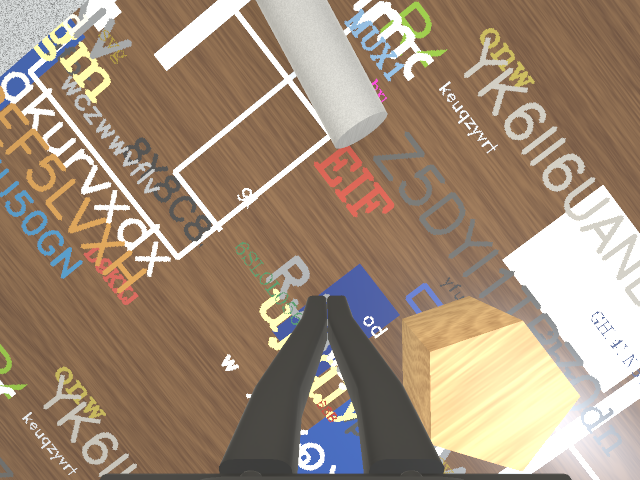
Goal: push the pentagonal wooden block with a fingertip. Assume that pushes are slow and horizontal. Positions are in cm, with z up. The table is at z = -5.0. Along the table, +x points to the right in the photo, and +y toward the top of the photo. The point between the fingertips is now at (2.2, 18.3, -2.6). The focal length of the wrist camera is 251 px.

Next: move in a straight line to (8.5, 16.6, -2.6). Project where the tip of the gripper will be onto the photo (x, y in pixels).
(447, 341)

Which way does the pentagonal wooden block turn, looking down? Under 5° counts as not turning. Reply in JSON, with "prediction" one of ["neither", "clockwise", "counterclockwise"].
{"prediction": "clockwise"}
